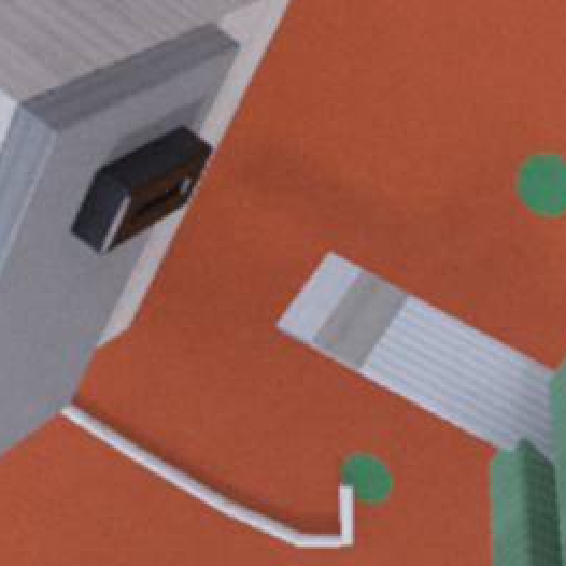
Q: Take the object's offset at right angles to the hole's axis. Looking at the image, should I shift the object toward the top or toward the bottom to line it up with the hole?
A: Shift it toward the bottom of the image.

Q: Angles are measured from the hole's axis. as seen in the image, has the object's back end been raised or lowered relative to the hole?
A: it's been raised.

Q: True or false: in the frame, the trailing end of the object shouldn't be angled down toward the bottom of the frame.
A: False

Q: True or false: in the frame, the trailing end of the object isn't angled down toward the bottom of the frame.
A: True

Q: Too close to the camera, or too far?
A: Too close.

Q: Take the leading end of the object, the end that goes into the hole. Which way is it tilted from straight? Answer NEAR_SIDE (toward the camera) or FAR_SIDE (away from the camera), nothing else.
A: FAR_SIDE
